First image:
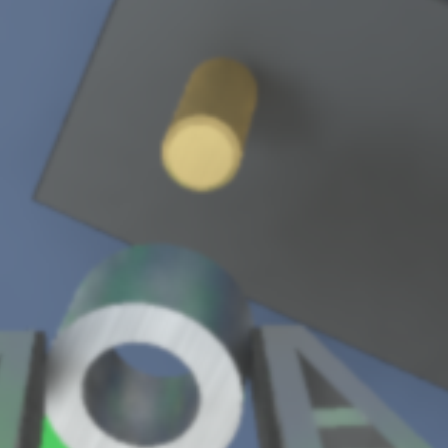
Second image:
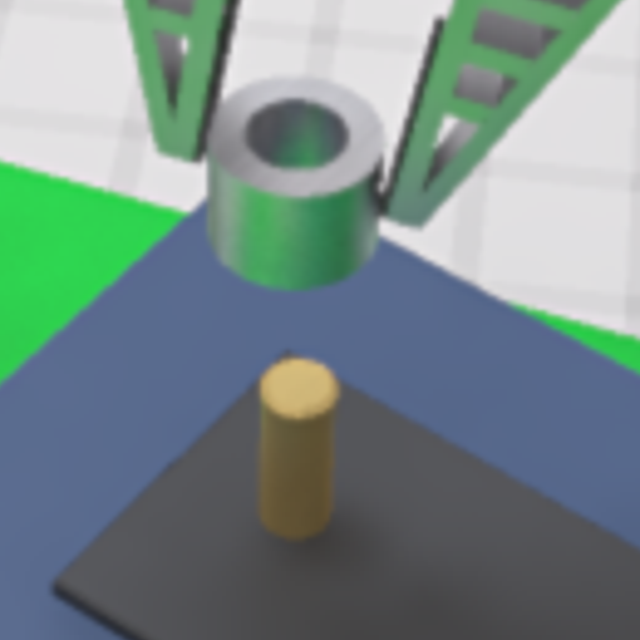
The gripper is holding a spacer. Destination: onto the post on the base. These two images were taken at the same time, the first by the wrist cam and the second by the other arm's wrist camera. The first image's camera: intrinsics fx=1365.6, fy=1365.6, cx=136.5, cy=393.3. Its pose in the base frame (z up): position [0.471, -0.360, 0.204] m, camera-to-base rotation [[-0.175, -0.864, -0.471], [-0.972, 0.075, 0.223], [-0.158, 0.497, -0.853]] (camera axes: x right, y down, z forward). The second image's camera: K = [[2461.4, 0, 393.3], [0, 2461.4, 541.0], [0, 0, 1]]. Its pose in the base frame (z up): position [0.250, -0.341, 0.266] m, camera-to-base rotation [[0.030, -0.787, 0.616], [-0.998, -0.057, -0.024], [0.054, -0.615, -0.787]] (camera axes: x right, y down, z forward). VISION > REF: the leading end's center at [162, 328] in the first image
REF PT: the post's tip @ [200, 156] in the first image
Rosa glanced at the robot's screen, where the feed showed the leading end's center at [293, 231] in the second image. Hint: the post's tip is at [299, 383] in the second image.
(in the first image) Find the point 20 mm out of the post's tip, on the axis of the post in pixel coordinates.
[174, 232]
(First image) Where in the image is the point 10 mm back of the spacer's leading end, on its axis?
[145, 382]
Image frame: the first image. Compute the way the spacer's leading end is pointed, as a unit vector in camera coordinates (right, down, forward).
[0.16, -0.48, 0.86]
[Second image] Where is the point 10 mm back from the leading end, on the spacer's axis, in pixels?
[296, 153]
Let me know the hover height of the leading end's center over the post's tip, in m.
0.028
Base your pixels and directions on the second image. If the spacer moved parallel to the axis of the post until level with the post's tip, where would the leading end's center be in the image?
[287, 422]
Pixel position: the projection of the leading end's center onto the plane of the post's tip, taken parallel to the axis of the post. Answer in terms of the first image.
[199, 207]
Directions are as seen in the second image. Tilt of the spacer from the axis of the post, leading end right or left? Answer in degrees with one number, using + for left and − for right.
0
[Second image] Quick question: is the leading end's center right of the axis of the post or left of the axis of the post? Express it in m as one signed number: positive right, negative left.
-0.001
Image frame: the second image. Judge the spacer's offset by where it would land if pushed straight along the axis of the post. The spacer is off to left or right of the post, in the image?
Left
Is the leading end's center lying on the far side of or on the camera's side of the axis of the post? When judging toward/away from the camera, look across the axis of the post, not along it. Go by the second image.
Camera's side
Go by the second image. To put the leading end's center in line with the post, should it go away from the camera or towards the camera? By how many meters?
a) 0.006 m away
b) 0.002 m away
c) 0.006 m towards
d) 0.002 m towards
a
